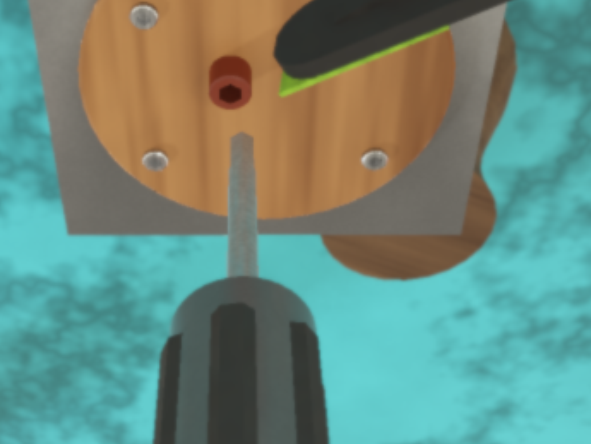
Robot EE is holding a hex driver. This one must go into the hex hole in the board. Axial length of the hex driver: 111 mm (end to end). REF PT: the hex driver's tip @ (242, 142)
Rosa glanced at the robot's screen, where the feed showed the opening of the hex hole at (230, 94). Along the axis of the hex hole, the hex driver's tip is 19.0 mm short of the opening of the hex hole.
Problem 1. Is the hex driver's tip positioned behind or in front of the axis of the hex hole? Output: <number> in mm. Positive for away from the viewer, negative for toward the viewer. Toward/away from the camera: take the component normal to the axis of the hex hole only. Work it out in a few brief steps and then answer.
Tip at (242, 142), hex hole at (230, 94)
Gap along the axis ≈ 19.0 mm
Pushed straight in, it lands at (242, 72)
Its miss has a component of 21.4 px toward the viewer
Scale that way ≈ 4.35 px/mm
Offset = 21.4 / 4.35 = 4.9 mm
Answer: -4.9

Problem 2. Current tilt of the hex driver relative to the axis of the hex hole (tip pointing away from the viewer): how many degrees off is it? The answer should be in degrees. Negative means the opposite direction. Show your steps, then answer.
If it were straight, the hex driver would be seen about 41° from end-on
It's seen about 29° from end-on
Its tail end leans 41 - 29 = 12° toward the viewer, so its tip points away from the viewer
Answer: 12

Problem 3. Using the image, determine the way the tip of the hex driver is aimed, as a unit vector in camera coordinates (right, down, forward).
[0.01, -0.59, 0.81]

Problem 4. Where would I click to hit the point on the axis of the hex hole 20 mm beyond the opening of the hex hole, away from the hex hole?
(229, 167)
